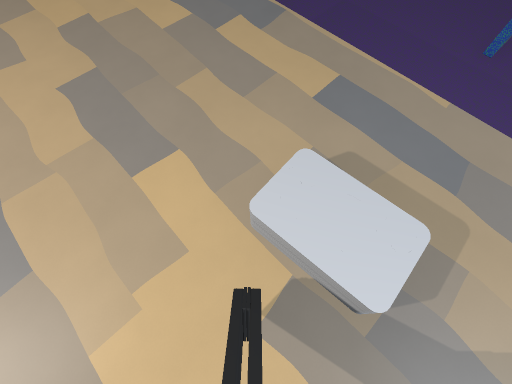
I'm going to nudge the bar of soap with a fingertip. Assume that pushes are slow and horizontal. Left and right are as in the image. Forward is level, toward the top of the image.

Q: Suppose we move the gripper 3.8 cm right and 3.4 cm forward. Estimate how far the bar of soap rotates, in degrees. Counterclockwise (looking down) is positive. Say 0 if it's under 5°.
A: 0

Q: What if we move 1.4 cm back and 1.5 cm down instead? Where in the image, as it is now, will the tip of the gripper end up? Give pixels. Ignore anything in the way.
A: (248, 331)
